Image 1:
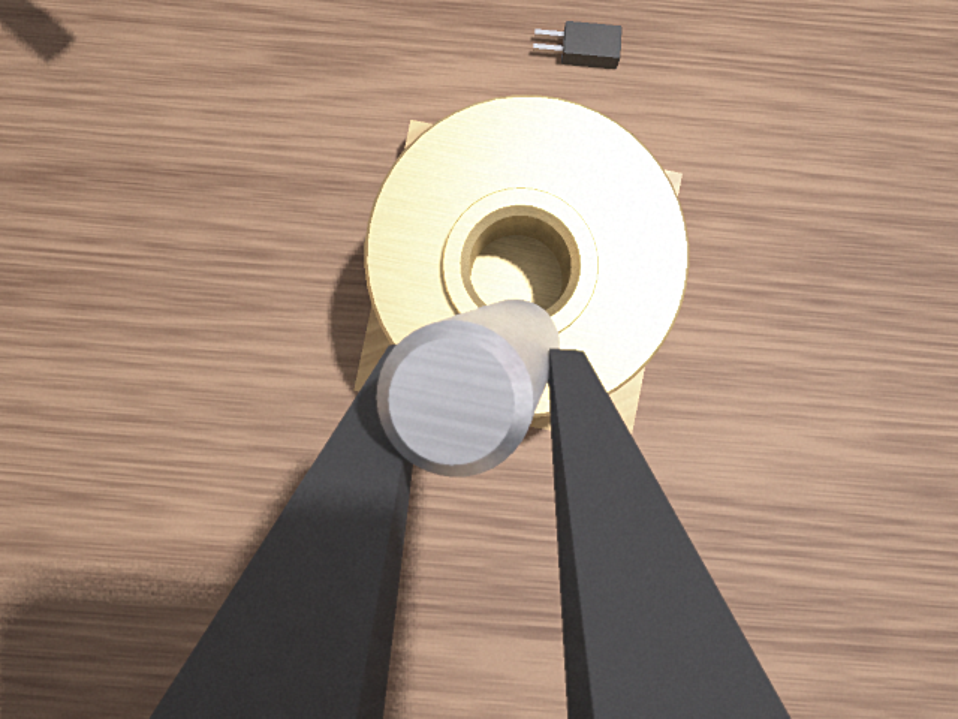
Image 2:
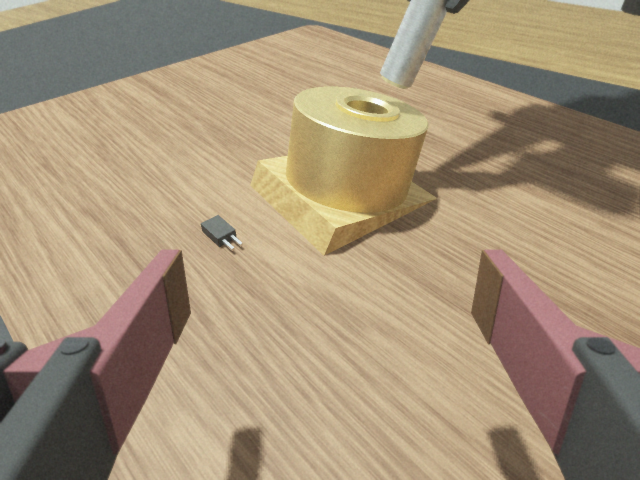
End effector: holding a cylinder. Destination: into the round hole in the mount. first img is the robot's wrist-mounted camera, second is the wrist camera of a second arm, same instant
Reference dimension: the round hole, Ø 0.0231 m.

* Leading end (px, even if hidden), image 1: (514, 343)
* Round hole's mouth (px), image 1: (520, 264)
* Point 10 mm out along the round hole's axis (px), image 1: (522, 256)
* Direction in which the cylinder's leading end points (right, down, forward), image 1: [0.14, -0.11, 0.98]
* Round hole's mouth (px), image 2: (368, 104)
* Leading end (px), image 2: (394, 82)
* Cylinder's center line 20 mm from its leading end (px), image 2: (410, 46)
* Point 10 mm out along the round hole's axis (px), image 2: (372, 85)
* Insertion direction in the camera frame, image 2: [-0.15, 0.80, 0.58]
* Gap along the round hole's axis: 9.9 mm
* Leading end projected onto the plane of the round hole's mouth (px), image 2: (389, 100)
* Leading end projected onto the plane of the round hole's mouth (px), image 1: (513, 346)
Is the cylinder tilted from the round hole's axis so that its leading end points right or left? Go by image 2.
Left
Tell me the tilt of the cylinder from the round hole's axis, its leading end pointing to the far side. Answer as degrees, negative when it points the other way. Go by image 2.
-3.6
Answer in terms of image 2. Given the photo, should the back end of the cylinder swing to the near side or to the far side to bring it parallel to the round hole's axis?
Near side
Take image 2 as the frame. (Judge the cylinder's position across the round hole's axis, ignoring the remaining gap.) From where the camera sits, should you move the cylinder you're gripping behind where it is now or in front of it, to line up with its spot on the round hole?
In front
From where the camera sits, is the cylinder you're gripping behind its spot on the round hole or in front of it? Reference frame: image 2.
Behind
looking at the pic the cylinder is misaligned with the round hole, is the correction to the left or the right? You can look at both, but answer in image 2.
to the left
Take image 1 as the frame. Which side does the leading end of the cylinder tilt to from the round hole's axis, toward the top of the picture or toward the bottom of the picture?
Up
